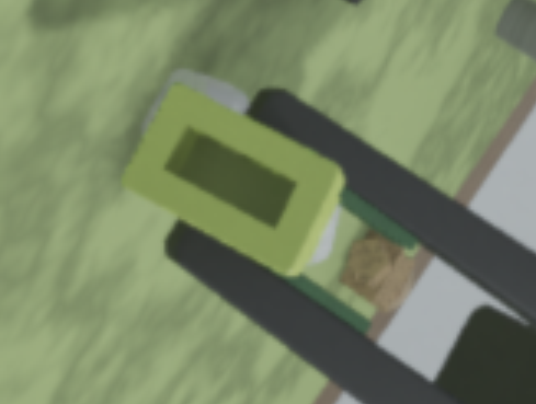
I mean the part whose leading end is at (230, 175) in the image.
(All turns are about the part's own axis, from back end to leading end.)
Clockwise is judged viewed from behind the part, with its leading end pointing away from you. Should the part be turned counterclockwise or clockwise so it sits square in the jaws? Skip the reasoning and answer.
counterclockwise
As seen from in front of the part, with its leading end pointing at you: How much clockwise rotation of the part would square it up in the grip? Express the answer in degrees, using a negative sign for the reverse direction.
4.8
